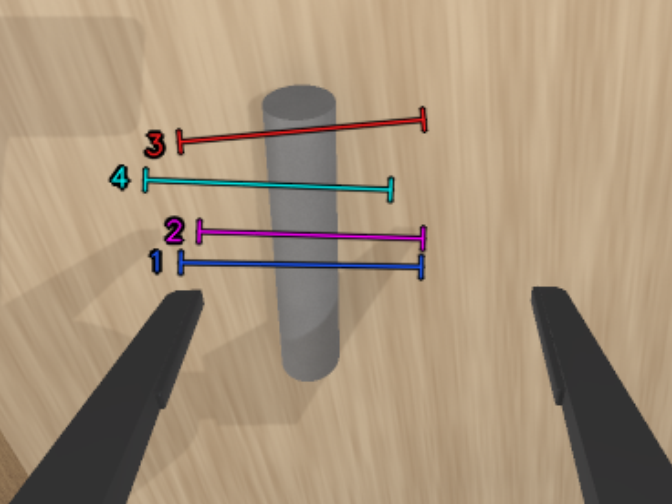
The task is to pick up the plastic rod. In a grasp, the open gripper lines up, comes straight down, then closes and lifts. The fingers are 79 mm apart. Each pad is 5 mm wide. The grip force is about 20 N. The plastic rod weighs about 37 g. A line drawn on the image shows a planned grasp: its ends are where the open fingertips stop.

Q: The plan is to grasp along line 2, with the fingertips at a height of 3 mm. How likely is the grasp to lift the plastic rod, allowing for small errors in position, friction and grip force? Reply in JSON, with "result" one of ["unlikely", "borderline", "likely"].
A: {"result": "likely"}
